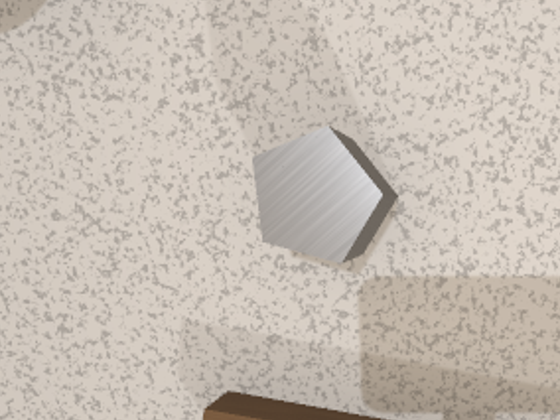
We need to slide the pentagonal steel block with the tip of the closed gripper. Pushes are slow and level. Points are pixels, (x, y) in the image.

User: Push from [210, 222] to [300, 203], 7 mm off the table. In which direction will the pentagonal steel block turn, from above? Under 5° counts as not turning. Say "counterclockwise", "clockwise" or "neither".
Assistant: neither
